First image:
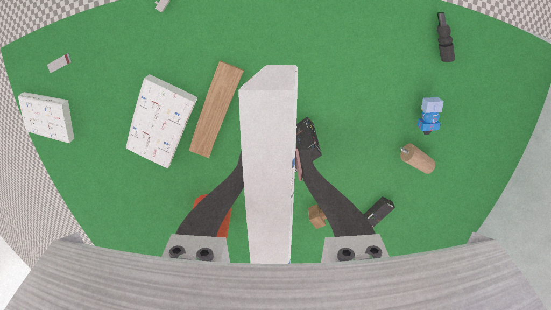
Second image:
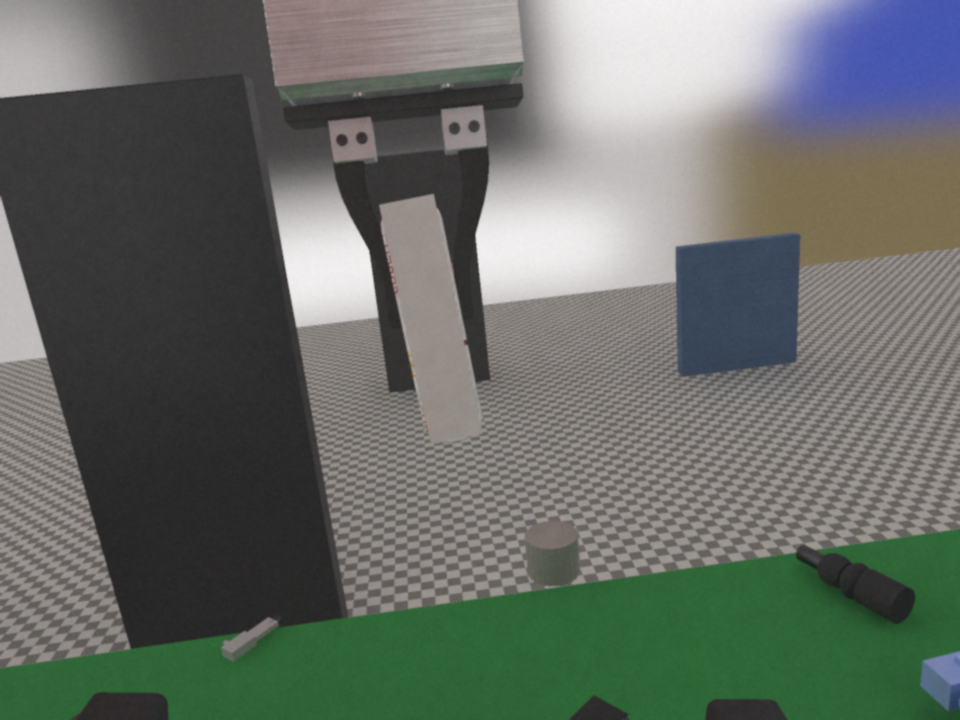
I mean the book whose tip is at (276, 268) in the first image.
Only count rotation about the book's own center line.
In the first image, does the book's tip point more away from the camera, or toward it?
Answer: Away

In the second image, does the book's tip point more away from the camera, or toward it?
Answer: Toward

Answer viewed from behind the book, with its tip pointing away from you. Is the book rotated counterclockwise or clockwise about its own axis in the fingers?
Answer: Clockwise
